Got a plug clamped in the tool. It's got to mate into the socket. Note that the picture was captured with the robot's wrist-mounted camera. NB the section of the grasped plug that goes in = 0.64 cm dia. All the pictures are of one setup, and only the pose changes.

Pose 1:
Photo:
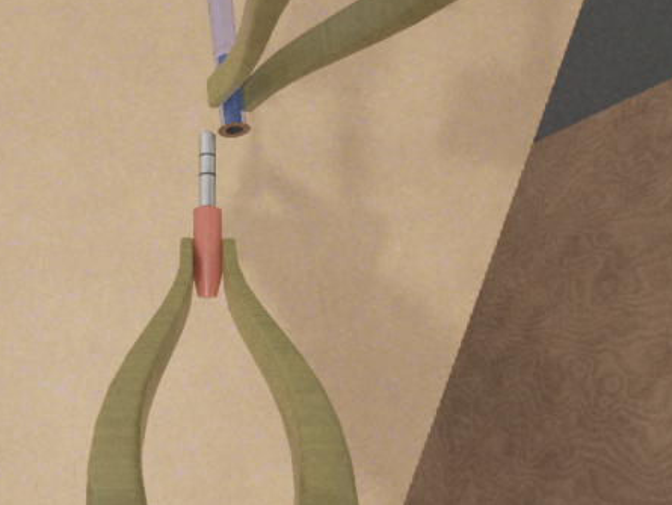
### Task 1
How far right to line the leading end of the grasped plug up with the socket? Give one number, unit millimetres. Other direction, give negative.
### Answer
10.1
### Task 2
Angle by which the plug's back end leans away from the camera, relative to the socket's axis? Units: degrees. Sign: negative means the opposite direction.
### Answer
-0.4
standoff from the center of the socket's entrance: 0.3 mm

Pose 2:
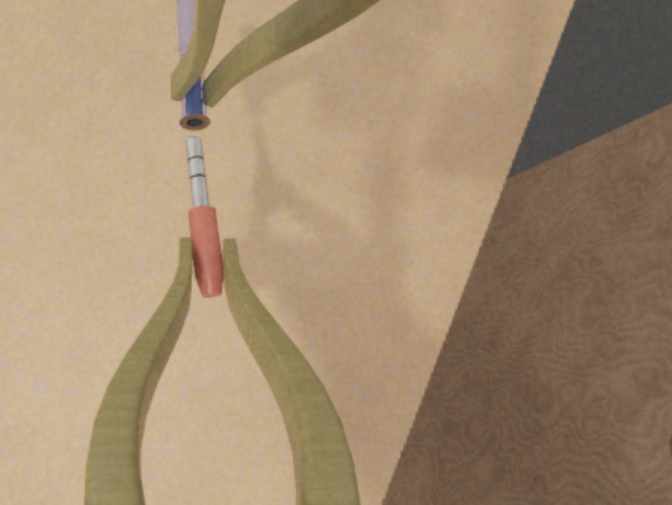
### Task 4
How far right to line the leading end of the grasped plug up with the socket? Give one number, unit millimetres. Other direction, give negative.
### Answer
1.1
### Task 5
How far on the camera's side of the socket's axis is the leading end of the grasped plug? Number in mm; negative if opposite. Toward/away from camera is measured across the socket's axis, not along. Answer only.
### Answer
3.0
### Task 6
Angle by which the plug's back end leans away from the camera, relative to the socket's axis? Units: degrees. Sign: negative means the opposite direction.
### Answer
-2.7
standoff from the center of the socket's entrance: 8.6 mm

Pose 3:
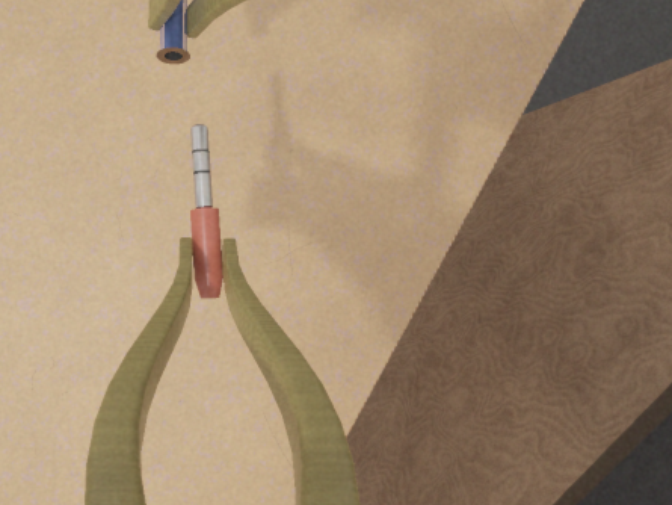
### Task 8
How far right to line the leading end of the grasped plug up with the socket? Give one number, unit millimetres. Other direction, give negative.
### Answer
-9.3
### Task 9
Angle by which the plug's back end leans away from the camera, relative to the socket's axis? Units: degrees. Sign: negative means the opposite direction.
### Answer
3.8
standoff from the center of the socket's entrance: 25.6 mm

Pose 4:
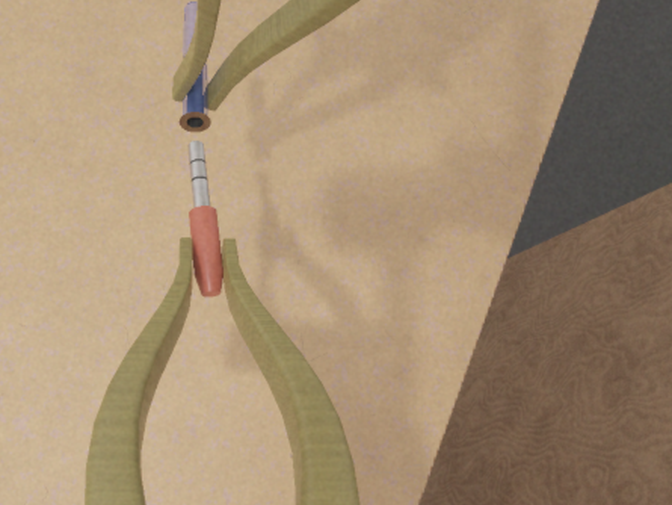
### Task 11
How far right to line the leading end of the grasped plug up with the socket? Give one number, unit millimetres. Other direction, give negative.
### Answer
-0.2
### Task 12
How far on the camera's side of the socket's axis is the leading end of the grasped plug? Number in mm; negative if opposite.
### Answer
-3.8
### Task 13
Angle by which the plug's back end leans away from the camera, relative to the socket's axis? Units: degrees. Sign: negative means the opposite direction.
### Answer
1.2
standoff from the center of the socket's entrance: 7.2 mm

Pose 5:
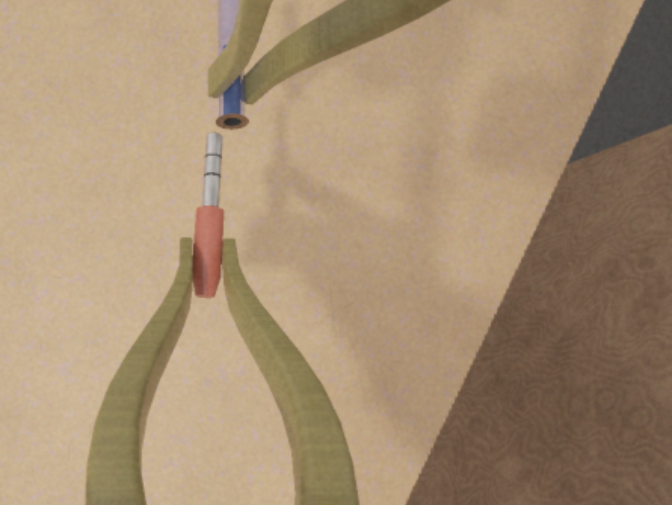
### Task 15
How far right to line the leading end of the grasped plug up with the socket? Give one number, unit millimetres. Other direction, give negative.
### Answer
6.5
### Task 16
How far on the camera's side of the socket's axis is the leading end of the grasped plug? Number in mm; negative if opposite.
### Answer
-5.4
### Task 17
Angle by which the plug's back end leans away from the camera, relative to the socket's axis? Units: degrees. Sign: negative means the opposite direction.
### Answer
-1.8
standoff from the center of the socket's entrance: 2.4 mm

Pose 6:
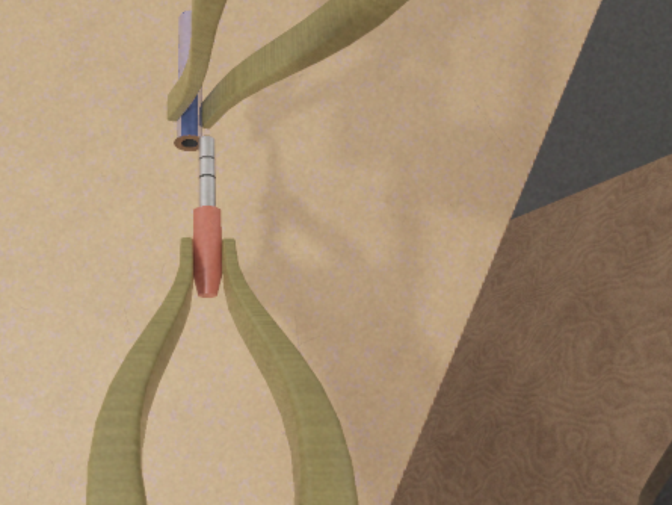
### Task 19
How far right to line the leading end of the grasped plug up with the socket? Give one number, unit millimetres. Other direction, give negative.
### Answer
-6.6
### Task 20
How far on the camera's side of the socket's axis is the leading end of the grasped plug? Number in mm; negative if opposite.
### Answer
4.0
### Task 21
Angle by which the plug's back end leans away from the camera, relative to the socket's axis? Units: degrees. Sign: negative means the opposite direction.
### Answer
0.0
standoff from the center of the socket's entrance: 0.2 mm

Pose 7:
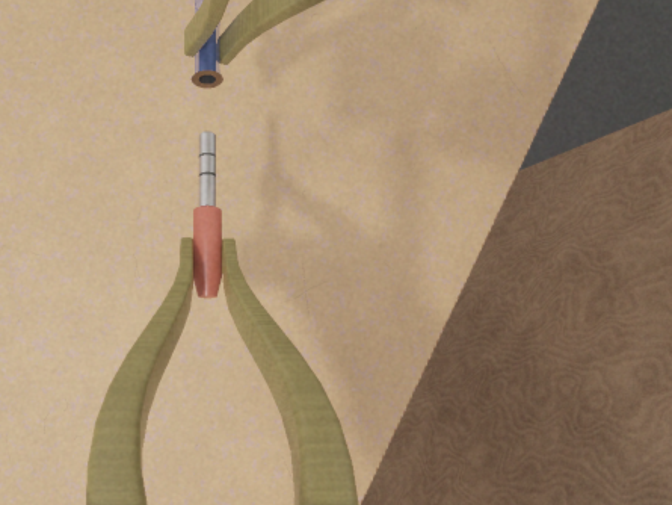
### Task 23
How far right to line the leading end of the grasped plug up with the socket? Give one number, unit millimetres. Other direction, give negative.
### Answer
0.0
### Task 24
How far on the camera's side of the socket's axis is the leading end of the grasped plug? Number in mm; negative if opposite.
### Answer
0.0
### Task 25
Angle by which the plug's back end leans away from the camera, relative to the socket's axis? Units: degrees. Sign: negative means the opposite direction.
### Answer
0.0
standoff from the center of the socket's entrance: 22.4 mm

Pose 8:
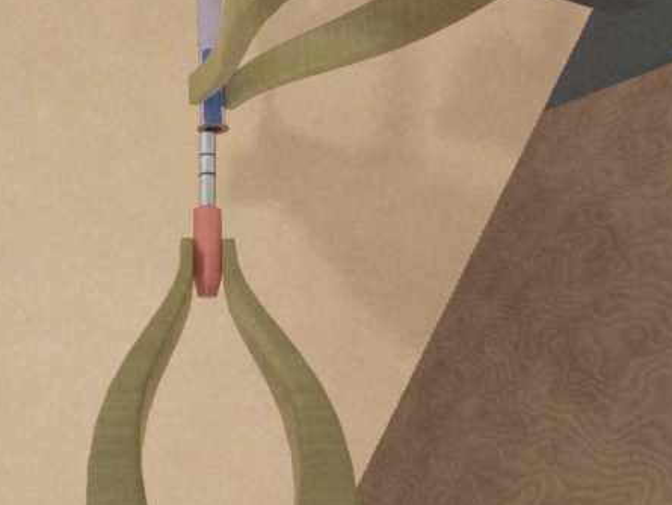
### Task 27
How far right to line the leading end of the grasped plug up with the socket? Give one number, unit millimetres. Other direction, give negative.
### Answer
2.3
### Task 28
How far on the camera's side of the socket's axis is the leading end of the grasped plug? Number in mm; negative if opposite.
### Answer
0.3
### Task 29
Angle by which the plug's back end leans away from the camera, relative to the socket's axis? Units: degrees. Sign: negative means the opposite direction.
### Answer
-7.0
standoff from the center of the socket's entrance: 1.7 mm
